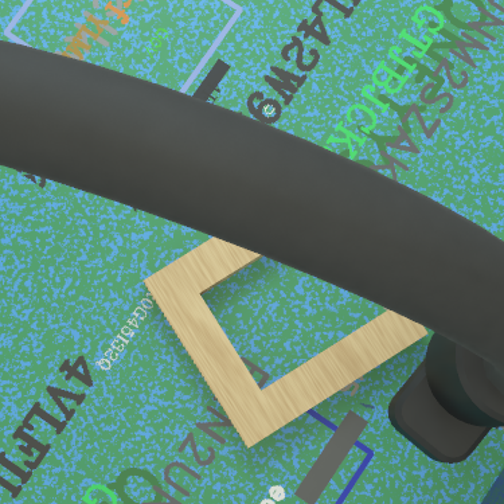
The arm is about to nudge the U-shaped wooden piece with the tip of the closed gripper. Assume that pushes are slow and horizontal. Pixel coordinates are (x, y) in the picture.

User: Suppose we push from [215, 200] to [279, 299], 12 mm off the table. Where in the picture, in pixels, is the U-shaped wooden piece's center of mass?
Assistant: [269, 317]

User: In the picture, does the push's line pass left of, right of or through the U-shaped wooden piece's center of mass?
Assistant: Right of it

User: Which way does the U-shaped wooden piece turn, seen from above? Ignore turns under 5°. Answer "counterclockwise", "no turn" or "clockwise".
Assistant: clockwise
